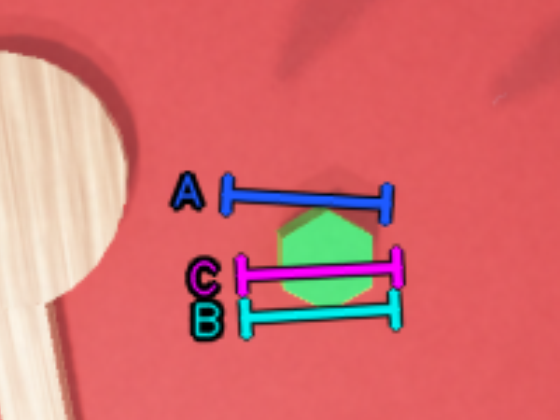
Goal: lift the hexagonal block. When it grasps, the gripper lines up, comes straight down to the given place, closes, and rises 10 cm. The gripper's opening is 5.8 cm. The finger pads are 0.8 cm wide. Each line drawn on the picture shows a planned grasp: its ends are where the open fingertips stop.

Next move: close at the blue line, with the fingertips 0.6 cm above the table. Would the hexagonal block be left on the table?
Yes.
